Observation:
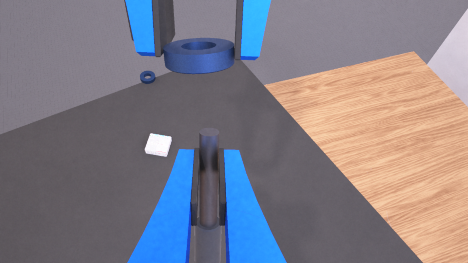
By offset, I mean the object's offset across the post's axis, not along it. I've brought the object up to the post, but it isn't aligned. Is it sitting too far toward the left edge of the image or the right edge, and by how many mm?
The left edge, 3.1 mm
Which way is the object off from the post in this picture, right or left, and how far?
Left, 3.1 mm
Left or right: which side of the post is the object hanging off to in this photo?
left
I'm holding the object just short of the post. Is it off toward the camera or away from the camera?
It's off toward the camera.
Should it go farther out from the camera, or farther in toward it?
Farther out from the camera, 6.5 mm.
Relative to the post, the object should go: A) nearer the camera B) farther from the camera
B
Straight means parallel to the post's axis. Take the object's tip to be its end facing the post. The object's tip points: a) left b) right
b
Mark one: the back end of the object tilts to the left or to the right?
left
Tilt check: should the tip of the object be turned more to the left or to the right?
left
